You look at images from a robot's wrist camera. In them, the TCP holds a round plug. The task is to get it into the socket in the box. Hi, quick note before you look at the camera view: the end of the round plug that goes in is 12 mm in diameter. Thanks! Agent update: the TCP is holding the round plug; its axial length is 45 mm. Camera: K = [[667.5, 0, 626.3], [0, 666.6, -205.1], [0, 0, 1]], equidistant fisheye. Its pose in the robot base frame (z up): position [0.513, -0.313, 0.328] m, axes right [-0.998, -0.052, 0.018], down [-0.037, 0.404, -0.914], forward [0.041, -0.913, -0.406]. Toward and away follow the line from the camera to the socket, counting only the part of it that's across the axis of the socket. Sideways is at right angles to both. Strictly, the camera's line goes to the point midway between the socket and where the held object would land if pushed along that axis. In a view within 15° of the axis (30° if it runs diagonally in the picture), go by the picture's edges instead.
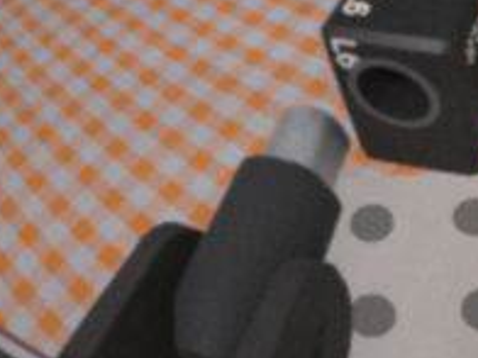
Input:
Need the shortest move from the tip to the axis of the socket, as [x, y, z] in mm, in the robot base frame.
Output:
[-12.3, -0.1, 5.2]
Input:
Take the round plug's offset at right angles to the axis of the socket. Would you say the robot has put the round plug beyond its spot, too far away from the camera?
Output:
Yes
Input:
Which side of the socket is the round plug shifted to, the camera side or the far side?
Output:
The far side, 10.6 mm.
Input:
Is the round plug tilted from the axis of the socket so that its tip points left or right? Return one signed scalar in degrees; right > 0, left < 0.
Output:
-3.2
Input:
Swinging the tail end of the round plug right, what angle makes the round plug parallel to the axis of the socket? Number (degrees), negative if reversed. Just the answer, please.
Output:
-3.2
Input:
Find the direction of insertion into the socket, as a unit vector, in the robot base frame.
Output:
[-0.01, -1.00, -0.05]
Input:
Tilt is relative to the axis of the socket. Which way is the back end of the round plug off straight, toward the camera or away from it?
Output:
Toward the camera, by 1.9°.
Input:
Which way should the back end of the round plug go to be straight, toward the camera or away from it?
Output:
Away from the camera, by 1.9°.
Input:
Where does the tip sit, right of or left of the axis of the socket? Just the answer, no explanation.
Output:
left
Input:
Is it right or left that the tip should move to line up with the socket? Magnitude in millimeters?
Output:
8.1 mm right
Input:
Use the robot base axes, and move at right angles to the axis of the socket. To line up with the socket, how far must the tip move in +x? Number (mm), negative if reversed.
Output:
-12.3
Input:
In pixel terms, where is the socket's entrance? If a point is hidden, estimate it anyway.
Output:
(392, 94)
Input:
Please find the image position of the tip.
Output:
(319, 124)
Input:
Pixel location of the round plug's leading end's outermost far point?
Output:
(313, 136)
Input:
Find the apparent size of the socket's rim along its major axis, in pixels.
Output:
80
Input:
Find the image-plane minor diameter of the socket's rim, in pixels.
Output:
47
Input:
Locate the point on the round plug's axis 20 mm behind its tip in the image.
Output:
(276, 222)
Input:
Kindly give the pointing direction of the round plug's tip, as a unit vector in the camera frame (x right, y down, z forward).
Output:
[0.00, -0.36, 0.93]
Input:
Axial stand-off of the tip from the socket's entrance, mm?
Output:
5.0 mm
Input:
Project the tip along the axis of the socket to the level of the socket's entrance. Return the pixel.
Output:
(331, 102)
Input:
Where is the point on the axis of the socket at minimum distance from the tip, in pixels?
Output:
(382, 117)
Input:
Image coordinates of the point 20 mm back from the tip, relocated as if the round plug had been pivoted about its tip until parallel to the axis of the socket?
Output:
(268, 220)
